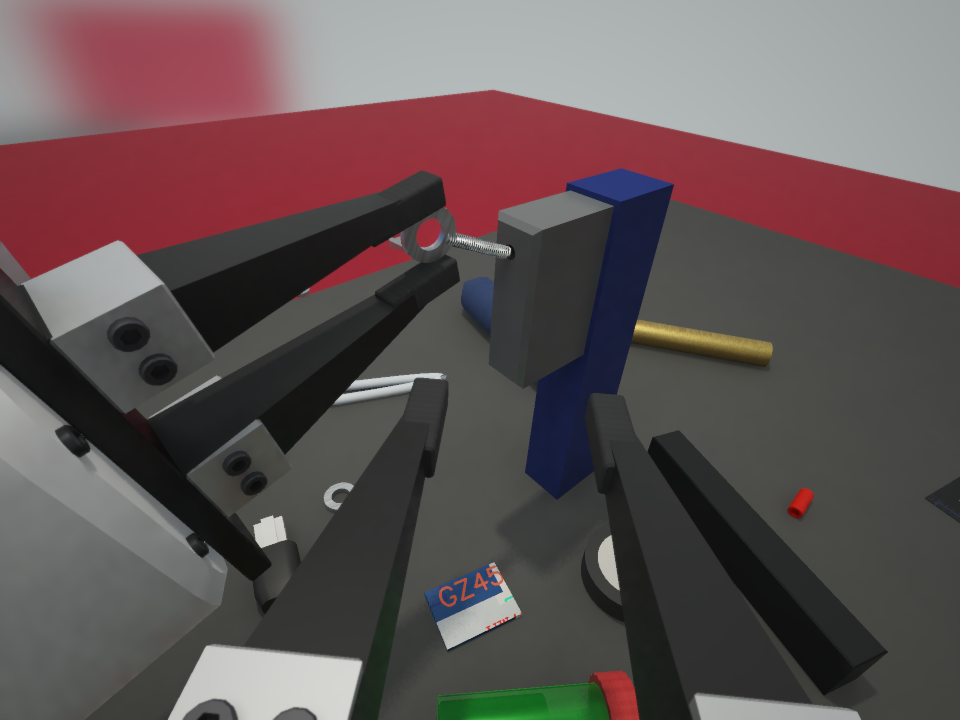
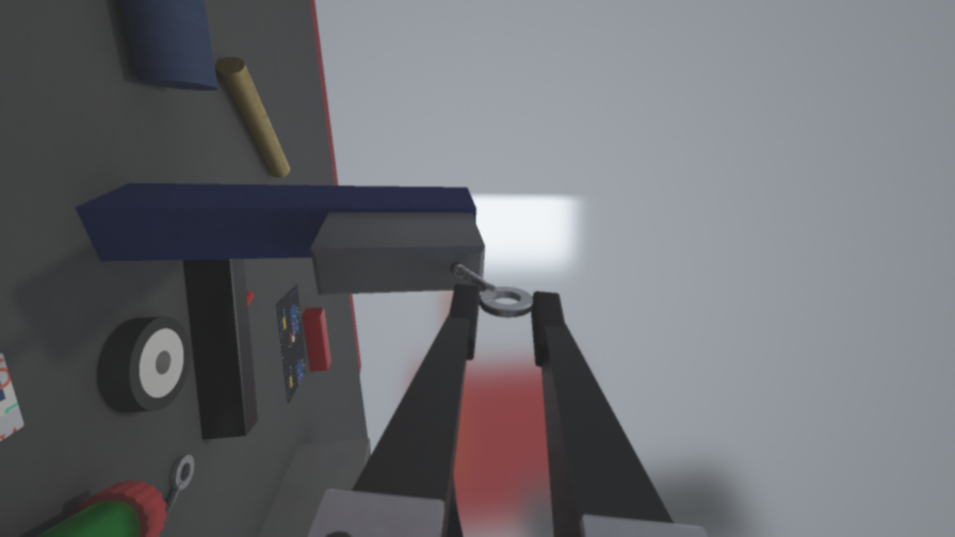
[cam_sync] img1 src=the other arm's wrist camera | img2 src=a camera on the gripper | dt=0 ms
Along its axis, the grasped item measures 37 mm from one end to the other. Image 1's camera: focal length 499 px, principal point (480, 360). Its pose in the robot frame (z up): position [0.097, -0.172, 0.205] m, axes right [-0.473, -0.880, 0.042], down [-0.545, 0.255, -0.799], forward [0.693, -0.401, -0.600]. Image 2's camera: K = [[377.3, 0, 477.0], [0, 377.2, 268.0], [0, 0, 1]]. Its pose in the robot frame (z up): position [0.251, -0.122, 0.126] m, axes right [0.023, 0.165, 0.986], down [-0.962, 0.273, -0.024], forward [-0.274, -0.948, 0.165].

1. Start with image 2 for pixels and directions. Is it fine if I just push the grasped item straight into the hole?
No. Swing the grasped item's tail end 24 degrees left, pivoting on its leading end. Then push it straight in.
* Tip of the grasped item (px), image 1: (506, 252)
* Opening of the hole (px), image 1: (509, 252)
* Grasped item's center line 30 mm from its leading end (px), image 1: (425, 232)
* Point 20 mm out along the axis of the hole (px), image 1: (458, 270)
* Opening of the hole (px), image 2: (456, 268)
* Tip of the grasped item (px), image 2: (457, 269)
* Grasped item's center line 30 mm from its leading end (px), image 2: (508, 302)
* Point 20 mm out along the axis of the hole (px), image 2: (464, 300)
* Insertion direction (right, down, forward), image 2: [-0.16, -0.48, 0.86]
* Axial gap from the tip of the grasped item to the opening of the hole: 1 mm
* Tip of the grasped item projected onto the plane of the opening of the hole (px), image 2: (456, 267)
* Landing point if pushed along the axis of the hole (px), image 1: (508, 252)
